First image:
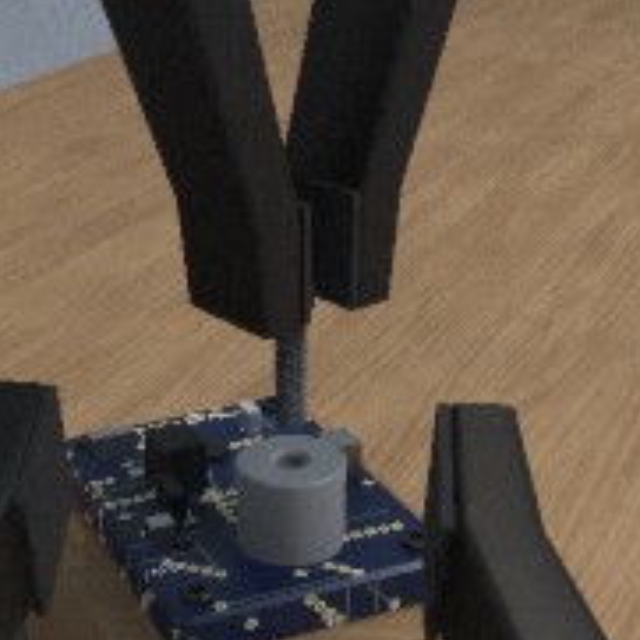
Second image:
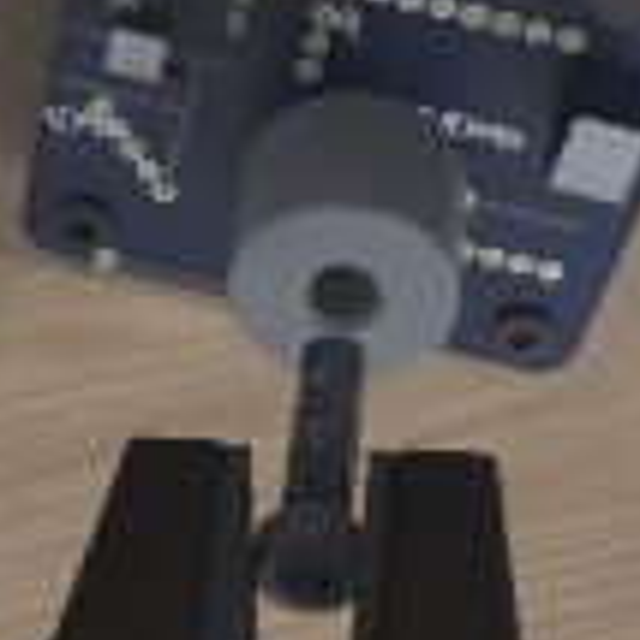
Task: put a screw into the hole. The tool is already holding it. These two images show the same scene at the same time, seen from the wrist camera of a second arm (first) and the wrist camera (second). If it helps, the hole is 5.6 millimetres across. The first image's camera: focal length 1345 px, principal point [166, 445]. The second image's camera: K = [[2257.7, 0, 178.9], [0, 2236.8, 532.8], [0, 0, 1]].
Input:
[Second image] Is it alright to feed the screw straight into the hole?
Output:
Yes. It's lined up and straight, so push it straight in.
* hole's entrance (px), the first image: [290, 458]
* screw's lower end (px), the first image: [290, 420]
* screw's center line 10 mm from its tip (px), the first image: [290, 363]
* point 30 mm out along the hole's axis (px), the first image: [289, 284]
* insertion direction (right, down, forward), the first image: [0.04, 0.89, 0.46]
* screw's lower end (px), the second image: [334, 356]
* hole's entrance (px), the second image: [341, 298]
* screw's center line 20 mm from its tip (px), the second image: [312, 544]
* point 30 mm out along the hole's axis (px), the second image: [308, 576]
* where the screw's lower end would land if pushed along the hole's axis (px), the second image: [341, 298]
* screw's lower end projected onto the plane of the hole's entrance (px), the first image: [290, 458]
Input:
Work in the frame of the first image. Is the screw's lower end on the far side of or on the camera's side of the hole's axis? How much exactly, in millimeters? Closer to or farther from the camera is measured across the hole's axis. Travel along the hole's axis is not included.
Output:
0.0 mm
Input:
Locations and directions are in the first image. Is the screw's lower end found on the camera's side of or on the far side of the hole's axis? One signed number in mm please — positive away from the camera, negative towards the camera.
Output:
0.0
